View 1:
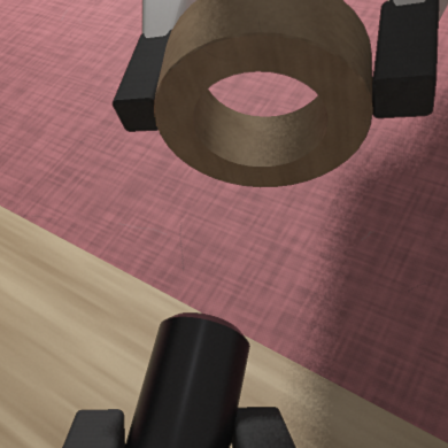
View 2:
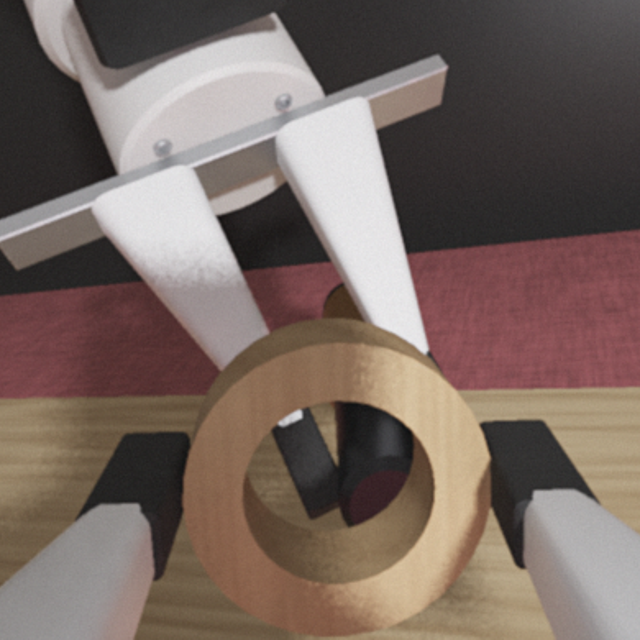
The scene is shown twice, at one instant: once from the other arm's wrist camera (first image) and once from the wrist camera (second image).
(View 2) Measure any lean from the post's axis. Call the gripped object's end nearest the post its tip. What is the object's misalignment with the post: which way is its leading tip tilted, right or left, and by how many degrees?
Left, 5 degrees
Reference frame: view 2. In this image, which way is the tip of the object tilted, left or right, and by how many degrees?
Left, 5 degrees
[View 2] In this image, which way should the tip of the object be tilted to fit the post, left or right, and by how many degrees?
Right, 5 degrees
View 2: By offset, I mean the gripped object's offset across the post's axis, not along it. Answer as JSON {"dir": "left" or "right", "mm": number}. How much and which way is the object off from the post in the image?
{"dir": "left", "mm": 8.7}
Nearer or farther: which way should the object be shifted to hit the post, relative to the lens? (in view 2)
Farther
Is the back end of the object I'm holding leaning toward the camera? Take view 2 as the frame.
Yes.
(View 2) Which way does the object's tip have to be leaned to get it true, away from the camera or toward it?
Toward
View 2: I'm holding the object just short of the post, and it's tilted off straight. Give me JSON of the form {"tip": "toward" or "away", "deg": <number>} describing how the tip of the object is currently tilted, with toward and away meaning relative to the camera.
{"tip": "away", "deg": 3}
